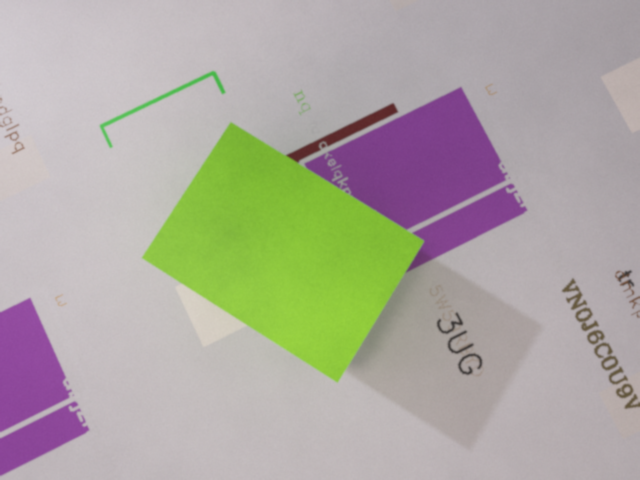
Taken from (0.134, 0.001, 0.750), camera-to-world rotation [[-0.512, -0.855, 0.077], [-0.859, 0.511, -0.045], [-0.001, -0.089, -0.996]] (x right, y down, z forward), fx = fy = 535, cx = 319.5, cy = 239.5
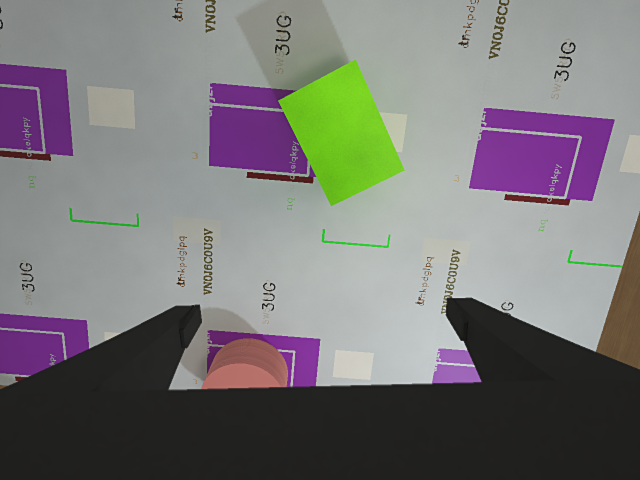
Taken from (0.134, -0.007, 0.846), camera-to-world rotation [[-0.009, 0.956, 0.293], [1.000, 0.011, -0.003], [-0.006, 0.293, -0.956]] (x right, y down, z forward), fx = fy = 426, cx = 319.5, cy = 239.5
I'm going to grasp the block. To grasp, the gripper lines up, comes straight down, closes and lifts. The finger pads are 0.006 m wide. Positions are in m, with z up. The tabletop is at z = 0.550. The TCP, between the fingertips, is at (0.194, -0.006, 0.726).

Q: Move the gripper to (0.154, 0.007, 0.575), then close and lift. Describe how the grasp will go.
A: It's held firmly, and lifts cleanly.

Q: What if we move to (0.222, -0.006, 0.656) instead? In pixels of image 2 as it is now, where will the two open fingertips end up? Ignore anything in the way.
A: (244, 299) and (400, 294)

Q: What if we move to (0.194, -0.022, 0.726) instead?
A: (148, 312) and (392, 305)

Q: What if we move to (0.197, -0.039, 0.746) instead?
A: (59, 355) and (341, 347)

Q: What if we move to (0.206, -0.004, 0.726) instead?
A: (208, 346) and (447, 339)

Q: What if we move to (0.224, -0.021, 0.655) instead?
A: (214, 302) and (368, 298)

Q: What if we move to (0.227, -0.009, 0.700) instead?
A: (216, 357) and (410, 352)

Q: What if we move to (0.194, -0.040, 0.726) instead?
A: (91, 311) and (334, 305)

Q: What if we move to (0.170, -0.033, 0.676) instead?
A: (163, 202) and (349, 196)
